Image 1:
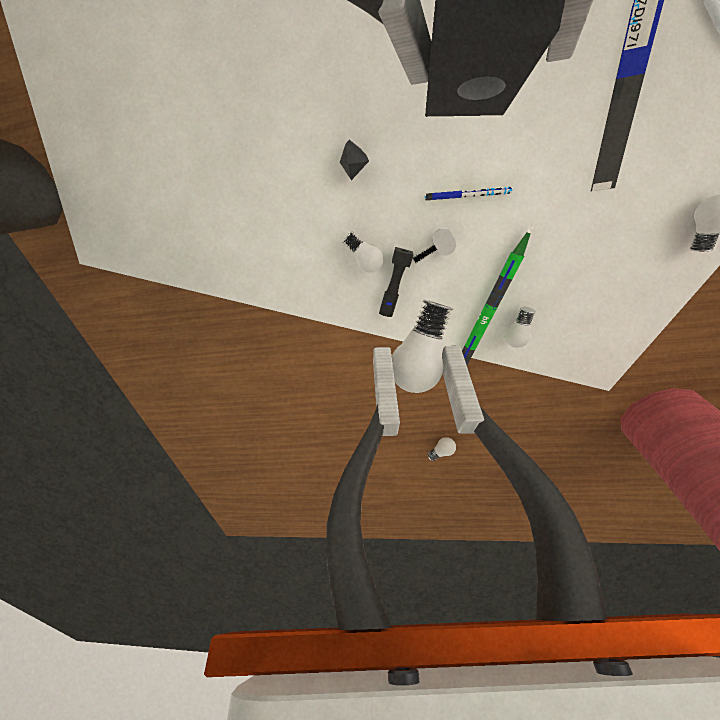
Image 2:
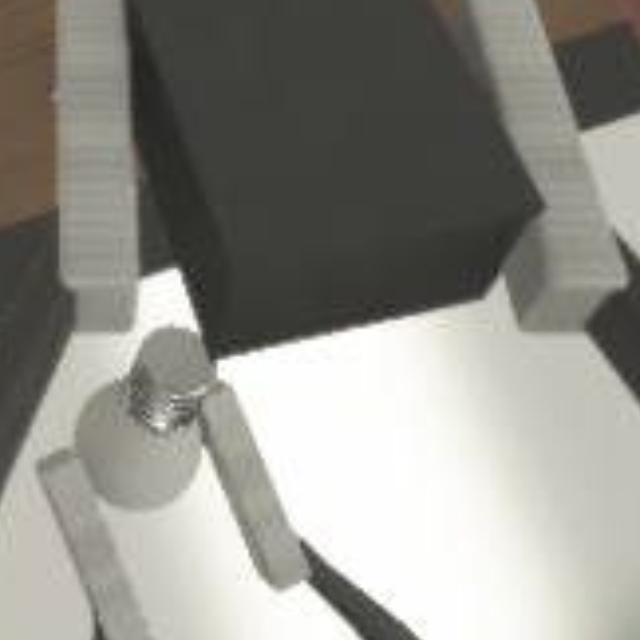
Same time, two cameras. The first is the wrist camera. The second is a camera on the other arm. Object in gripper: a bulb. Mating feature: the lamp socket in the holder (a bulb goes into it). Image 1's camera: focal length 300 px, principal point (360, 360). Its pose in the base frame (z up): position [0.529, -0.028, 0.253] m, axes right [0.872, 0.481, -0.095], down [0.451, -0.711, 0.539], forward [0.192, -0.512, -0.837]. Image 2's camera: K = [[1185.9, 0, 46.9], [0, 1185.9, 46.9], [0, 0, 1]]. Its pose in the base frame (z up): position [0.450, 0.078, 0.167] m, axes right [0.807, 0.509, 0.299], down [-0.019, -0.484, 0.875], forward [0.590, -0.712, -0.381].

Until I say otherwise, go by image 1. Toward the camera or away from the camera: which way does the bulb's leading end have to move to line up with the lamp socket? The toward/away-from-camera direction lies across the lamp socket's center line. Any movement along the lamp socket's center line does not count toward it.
Toward
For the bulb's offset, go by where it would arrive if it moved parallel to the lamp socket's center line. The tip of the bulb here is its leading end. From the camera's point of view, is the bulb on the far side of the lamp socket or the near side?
The far side
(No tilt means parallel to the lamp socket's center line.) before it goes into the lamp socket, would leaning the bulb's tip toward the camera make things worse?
no
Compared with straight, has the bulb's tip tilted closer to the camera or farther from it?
Farther from the camera.
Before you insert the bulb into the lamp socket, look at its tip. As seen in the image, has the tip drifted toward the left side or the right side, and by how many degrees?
The right side, 12 degrees
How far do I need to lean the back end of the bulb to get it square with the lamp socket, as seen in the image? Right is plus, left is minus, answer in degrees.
12°
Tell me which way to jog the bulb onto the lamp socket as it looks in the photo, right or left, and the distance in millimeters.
Right, 4.1 millimeters
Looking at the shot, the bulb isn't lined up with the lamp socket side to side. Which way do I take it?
Right
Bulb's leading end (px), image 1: (438, 303)
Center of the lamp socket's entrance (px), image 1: (480, 89)
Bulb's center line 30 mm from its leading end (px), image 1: (411, 378)
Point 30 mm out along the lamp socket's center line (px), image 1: (464, 204)
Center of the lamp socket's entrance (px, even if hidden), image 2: (280, 121)
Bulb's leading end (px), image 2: (180, 357)
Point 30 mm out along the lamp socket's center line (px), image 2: (240, 258)
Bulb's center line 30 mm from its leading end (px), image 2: (129, 458)
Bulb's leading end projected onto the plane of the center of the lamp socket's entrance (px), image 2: (238, 116)
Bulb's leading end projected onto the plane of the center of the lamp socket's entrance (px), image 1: (465, 92)
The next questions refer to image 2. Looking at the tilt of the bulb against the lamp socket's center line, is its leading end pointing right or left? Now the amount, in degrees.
Right, 8°
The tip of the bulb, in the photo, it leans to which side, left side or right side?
right
